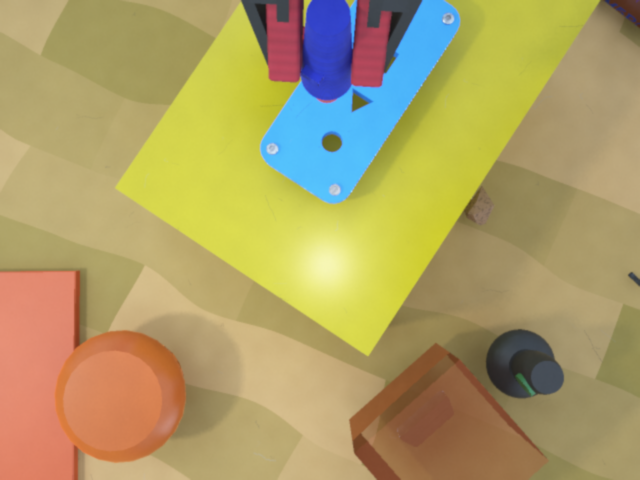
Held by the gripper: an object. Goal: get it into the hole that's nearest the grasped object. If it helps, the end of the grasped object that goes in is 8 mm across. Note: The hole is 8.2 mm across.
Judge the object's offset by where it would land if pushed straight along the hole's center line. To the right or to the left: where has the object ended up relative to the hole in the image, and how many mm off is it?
To the left, 2.0 mm
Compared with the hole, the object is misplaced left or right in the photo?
Left
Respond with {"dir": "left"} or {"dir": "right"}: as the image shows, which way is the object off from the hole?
{"dir": "left"}
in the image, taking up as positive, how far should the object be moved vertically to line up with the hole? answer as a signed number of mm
-1.6 mm
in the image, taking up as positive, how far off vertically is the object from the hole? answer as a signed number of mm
+1.6 mm
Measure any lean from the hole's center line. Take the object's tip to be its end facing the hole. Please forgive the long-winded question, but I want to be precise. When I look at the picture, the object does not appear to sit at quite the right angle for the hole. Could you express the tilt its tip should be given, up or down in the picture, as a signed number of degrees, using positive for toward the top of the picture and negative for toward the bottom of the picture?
+3°
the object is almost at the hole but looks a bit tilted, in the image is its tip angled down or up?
its tip is angled down.
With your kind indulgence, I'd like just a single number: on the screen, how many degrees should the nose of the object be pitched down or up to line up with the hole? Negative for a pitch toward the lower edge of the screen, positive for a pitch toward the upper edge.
+3°
